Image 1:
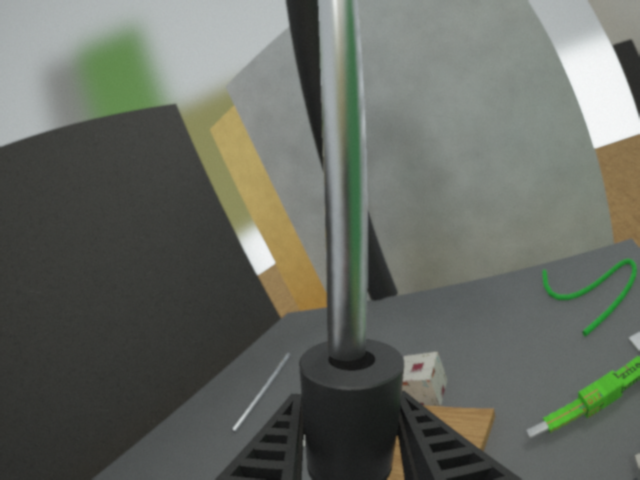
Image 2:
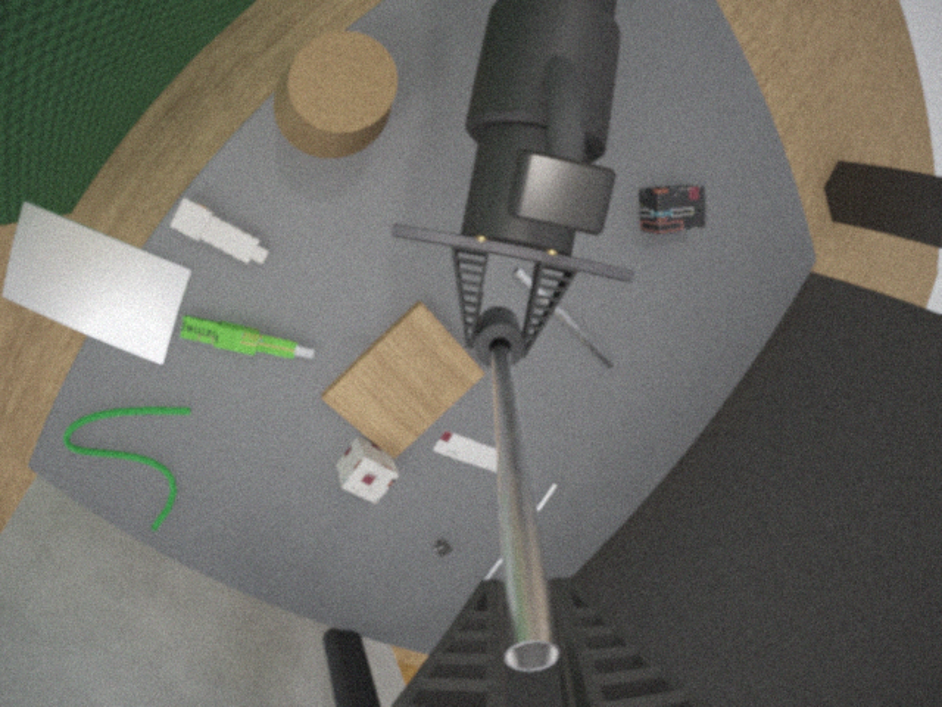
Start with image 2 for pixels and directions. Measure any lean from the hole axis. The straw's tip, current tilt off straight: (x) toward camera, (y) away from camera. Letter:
y

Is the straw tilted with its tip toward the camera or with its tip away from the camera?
It's tilted 3° with its tip away from the camera.

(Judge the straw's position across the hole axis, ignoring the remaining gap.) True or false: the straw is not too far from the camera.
False
